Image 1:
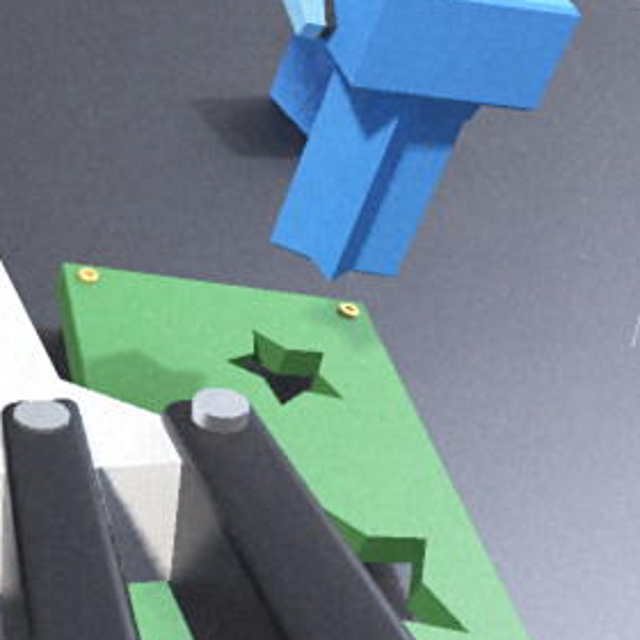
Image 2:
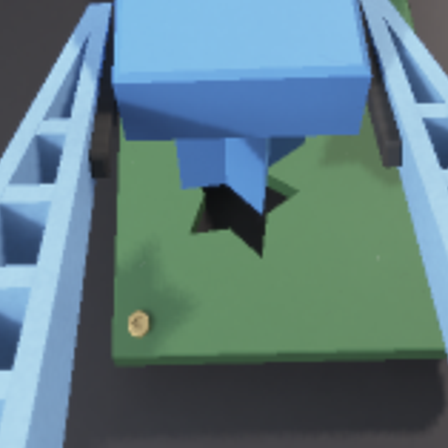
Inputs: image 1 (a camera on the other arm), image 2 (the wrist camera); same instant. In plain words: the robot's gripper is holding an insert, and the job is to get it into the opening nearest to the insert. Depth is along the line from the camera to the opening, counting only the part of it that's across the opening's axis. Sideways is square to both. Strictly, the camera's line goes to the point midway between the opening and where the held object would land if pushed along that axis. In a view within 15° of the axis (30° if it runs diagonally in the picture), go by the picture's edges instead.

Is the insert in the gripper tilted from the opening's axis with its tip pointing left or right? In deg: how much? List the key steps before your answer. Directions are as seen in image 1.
Tip at [330, 253]
50 mm back along its center line: [419, 37]
If it were straight, that would be at [424, 38]
The difference has a component of 5.2 px left
At about 5.61 px/mm, that's 5.2 / 5.61 = 0.9 mm
Its rear end leans asin(0.9 / 50) = 1° that way, so its tip points right
Answer: 1° right

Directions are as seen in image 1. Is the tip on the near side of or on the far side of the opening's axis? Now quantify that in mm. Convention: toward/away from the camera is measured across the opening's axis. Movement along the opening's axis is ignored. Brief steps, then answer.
Image 1: tip at [330, 253], opening at [285, 368]
Image 2: tip at [236, 148], opening at [237, 193]
Let g be the gap along the axis, d the offset away from image 1's camera, and s the offset to the right in image 1
s ≈ -1.2 mm
In image 1 it looks 26.0 mm out along the axis: 0.83 g + 0.56 d = 26.0
In image 2 it looks 8.0 mm out along the axis: 0.33 g - 0.83 d + 0.44 s = 8.0
Solving: g = 30.2 mm, d = 1.7 mm
Answer: 1.7 mm to the far side
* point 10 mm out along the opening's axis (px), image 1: [301, 333]
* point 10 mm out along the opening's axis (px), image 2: [236, 176]
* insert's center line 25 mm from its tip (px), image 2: [235, 90]
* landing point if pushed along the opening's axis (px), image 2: [239, 203]
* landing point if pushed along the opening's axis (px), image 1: [282, 362]
